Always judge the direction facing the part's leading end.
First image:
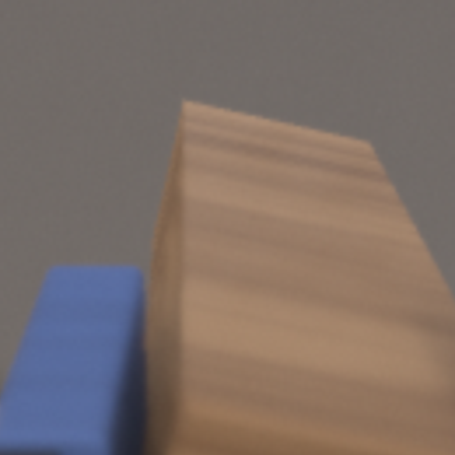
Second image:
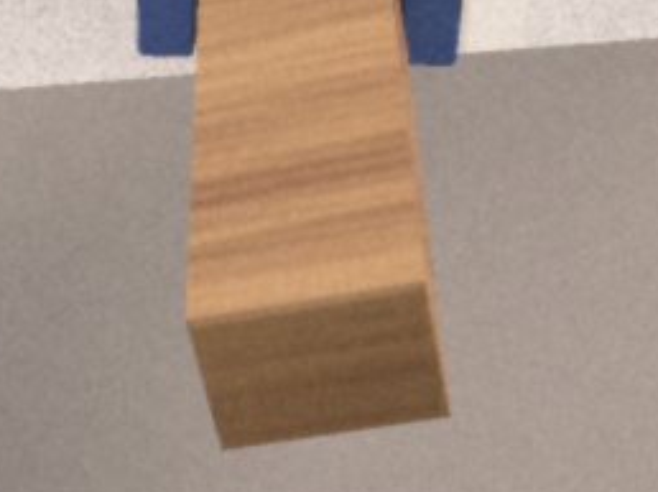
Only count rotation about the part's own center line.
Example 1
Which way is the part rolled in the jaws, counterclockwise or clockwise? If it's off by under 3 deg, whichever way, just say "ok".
counterclockwise

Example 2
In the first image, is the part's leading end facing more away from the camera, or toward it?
away

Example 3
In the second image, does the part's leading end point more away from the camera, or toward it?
toward
